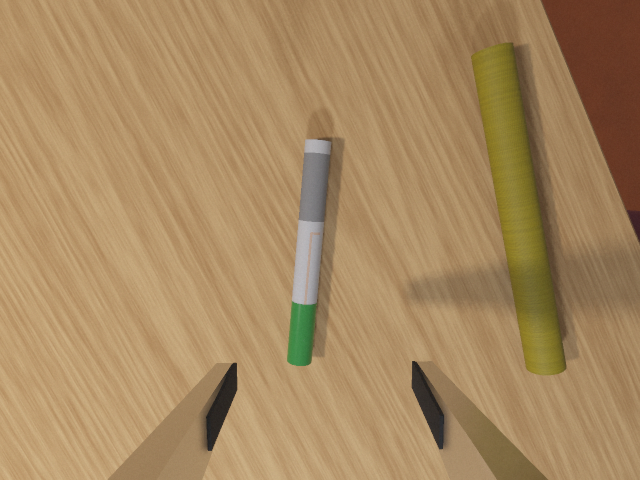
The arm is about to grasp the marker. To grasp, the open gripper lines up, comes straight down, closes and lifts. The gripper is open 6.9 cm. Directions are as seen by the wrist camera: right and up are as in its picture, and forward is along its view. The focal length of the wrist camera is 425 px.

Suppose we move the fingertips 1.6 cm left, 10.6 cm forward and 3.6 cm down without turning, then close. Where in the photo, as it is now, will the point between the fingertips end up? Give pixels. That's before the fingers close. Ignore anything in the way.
[297, 378]

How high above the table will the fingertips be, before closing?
1.0 cm

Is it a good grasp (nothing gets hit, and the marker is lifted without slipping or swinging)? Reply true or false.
false

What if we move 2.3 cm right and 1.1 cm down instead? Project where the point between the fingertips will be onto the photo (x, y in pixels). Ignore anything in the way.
[382, 401]

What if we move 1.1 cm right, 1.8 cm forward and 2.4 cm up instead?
[348, 307]

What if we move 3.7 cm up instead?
[324, 281]

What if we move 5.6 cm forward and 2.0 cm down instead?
[323, 379]
